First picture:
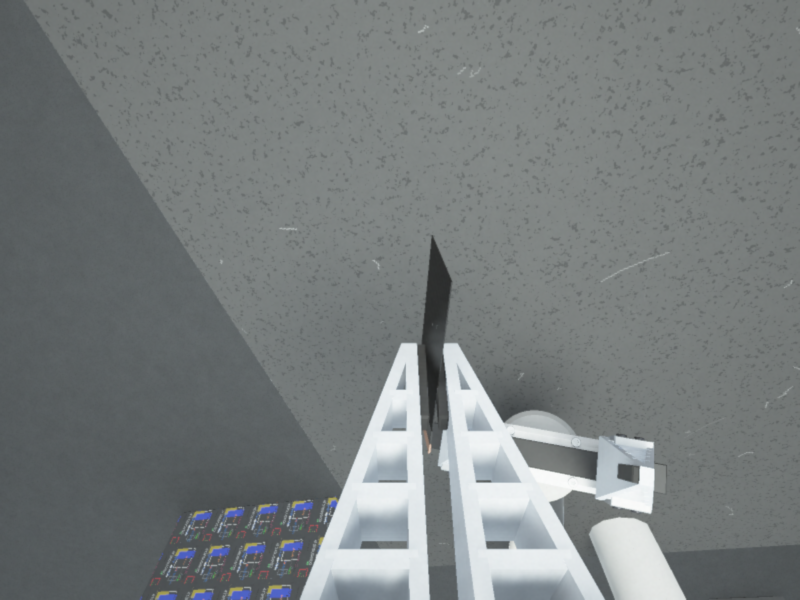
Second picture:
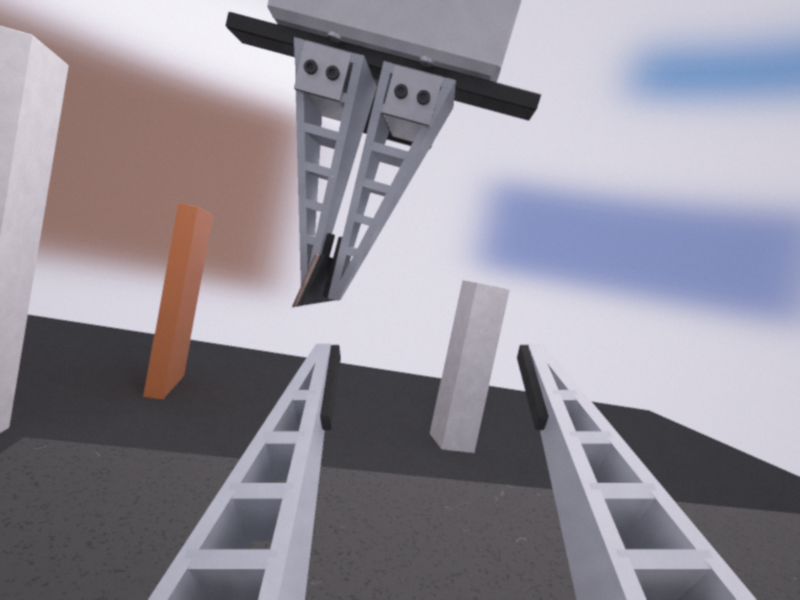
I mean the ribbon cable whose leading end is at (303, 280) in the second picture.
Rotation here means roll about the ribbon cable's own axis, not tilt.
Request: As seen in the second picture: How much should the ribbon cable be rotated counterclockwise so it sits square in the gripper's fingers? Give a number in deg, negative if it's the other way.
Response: 8.7
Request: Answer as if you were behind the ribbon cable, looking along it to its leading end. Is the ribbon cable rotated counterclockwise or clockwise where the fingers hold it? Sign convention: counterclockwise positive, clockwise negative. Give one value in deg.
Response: 8.7
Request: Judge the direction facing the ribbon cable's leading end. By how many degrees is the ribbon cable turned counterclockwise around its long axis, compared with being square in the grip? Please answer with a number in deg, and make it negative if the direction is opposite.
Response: -8.7
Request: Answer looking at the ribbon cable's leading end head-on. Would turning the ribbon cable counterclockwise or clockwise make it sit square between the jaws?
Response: counterclockwise
